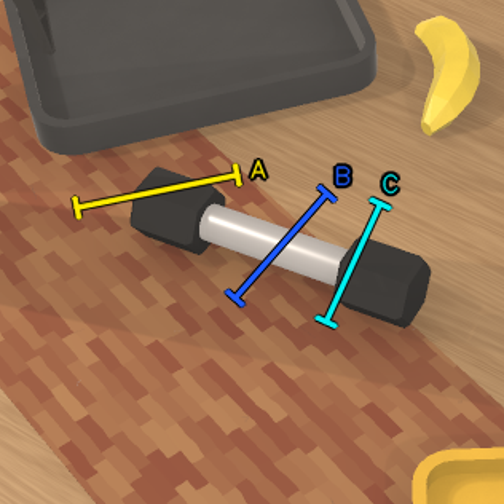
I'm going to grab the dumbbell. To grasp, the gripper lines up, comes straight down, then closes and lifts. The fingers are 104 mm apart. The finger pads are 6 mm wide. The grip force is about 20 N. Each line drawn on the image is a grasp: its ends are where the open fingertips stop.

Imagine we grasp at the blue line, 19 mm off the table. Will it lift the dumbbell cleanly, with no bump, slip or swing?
Yes.
